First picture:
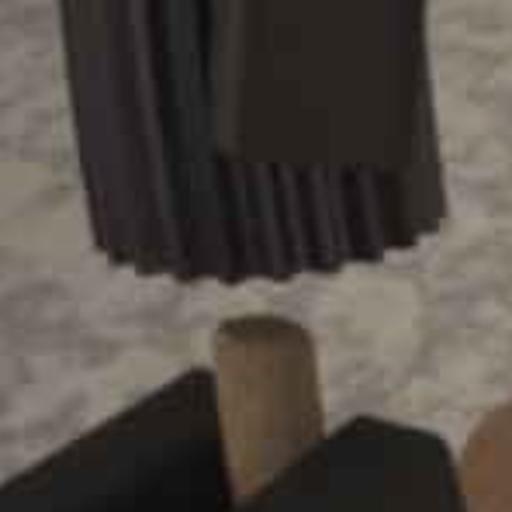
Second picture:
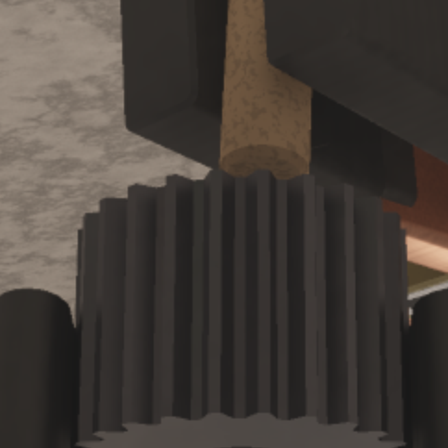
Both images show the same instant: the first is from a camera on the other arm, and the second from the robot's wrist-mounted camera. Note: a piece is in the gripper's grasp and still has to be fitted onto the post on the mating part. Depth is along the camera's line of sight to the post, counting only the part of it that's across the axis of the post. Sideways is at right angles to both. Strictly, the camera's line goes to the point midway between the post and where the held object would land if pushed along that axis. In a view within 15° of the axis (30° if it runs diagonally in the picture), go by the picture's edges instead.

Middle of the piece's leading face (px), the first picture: [270, 222]
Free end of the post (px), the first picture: [261, 327]
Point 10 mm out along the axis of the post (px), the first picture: [250, 195]
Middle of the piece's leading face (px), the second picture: [242, 239]
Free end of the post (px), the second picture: [264, 176]
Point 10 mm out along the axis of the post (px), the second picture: [259, 274]
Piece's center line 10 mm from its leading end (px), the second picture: [242, 348]
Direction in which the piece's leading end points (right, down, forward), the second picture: [0.00, -0.96, 0.27]
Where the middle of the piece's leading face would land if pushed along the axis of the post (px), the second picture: [245, 165]
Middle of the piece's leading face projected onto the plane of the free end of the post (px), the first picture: [278, 320]
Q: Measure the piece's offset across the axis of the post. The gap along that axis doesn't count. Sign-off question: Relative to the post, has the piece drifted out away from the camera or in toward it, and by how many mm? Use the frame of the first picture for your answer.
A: Out away from the camera, 1.9 mm
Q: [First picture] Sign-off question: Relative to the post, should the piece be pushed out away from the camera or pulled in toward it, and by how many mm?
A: In toward the camera, 1.9 mm
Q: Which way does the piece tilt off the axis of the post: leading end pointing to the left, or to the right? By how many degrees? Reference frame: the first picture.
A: Right, 6 degrees
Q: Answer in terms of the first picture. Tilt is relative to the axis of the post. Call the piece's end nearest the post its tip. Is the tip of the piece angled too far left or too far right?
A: Too far right
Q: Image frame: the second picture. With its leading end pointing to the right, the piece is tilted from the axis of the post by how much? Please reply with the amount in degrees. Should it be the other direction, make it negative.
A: -2
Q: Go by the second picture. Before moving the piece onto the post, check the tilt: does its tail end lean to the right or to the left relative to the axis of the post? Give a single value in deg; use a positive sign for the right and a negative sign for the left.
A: 2
